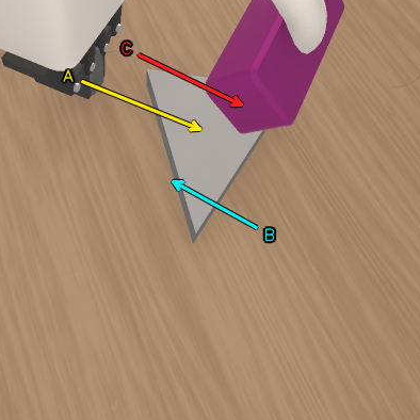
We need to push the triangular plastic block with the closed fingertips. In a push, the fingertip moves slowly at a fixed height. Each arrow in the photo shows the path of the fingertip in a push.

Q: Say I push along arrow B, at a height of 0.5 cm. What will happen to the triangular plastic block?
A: It slides, and turns clockwise by about 35° (seen from above).
